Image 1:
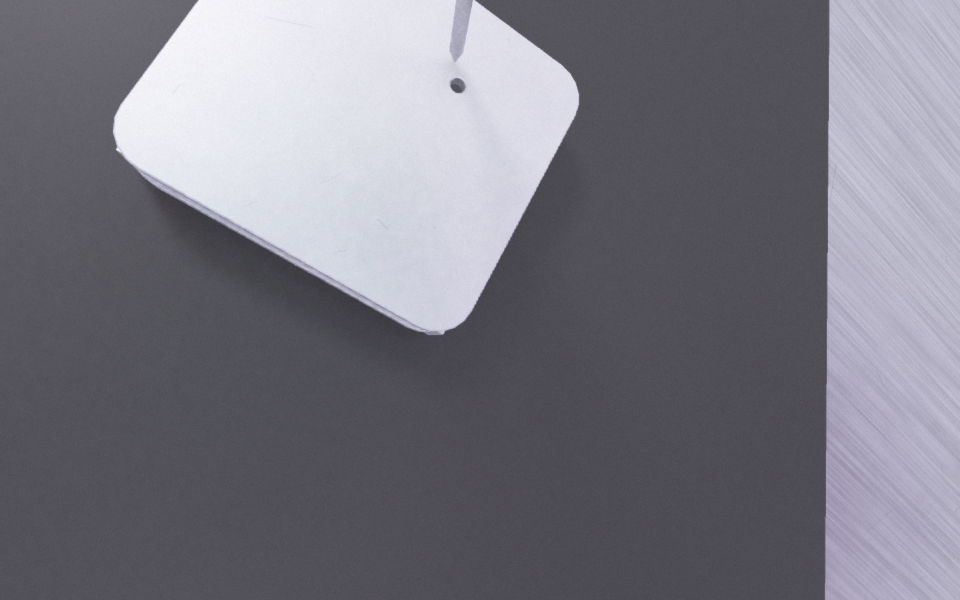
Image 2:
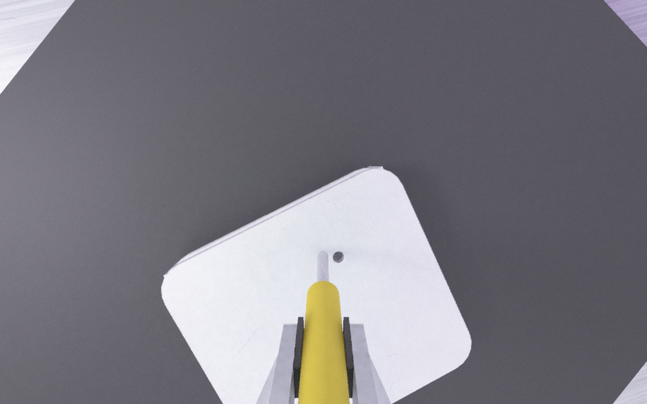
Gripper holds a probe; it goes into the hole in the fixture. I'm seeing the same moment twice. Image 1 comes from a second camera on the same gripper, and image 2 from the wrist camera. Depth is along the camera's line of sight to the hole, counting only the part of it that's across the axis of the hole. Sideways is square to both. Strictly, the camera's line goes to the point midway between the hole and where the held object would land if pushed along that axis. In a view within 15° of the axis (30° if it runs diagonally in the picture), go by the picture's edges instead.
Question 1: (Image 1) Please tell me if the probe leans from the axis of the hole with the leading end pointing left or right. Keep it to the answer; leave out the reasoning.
right
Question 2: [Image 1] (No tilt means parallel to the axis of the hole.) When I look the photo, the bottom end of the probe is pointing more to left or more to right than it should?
right
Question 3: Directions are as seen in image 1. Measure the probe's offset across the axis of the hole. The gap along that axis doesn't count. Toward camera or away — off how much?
5.8 mm away from the camera.
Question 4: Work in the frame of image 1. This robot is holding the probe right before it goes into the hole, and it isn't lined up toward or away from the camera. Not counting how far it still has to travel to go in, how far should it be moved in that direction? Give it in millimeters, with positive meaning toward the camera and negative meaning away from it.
+5.8 mm
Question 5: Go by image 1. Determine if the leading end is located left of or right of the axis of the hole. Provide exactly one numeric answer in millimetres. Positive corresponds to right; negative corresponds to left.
-4.5
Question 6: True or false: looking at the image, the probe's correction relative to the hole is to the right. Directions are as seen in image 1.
True
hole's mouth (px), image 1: (458, 84)
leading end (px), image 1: (454, 61)
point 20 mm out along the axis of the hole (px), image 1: (477, 52)
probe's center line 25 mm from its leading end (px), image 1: (462, 11)
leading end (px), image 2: (322, 250)
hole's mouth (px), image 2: (338, 257)
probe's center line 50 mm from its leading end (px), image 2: (323, 315)
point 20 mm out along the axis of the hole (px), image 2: (348, 271)
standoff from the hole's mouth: 0.2 mm
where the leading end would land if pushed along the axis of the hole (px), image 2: (322, 250)
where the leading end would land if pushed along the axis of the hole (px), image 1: (454, 61)
